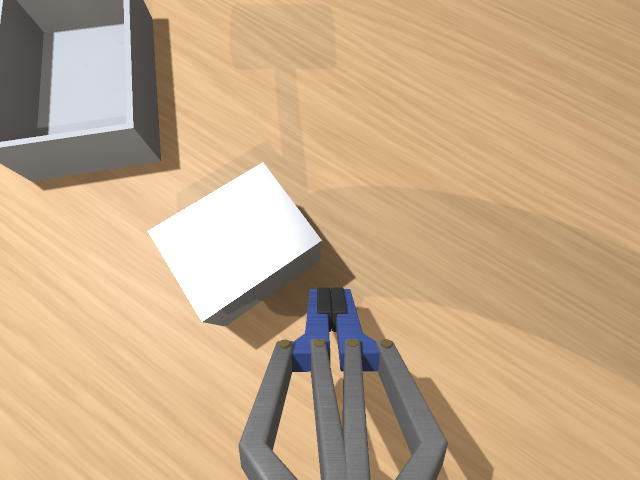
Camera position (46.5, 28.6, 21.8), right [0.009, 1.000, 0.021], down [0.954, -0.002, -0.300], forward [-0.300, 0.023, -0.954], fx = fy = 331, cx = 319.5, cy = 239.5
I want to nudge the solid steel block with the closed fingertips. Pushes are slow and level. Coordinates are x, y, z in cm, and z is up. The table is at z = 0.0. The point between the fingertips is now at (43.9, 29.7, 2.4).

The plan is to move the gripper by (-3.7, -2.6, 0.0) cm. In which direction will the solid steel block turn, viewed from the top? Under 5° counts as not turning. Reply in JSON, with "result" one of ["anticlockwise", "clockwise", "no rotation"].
{"result": "anticlockwise"}
